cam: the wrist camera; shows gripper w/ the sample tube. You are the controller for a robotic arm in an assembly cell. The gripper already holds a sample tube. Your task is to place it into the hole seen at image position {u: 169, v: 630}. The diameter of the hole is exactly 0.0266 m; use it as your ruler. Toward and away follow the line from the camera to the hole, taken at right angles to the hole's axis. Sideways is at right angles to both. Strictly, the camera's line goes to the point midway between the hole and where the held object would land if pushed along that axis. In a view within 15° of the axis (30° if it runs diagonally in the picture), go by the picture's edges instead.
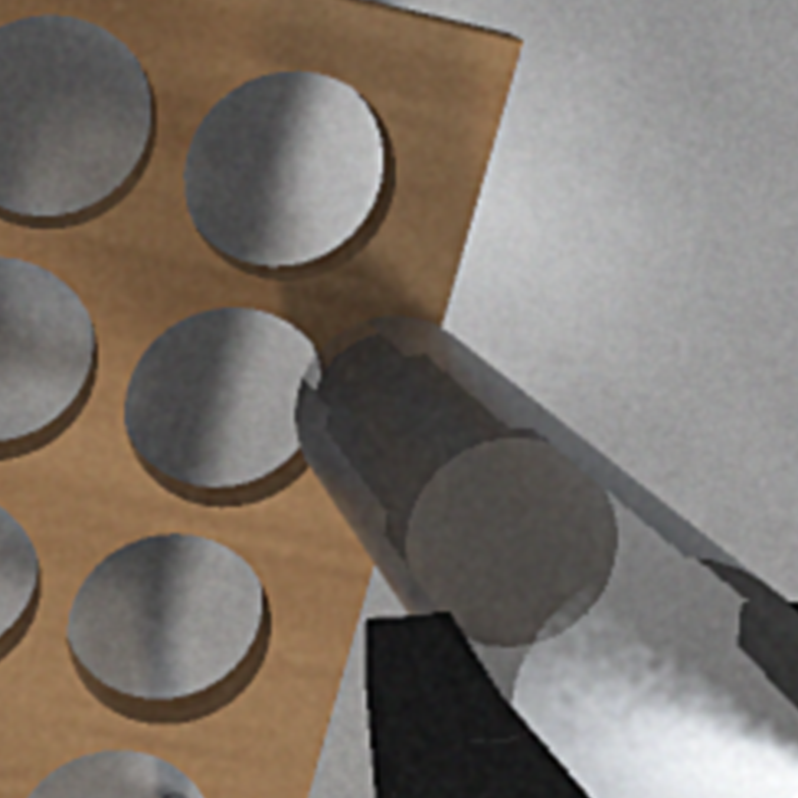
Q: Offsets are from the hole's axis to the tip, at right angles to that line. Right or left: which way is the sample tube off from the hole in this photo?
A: It's off to the right.

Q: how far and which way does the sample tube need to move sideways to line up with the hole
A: 37.2 mm left

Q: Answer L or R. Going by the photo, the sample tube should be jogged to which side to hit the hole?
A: L

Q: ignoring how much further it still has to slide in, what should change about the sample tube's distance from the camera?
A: make it farther

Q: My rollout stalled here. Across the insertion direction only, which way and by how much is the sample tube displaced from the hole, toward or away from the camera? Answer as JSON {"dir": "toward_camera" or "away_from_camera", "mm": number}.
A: {"dir": "toward_camera", "mm": 16.2}

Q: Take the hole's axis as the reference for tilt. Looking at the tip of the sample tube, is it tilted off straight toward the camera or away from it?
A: Away
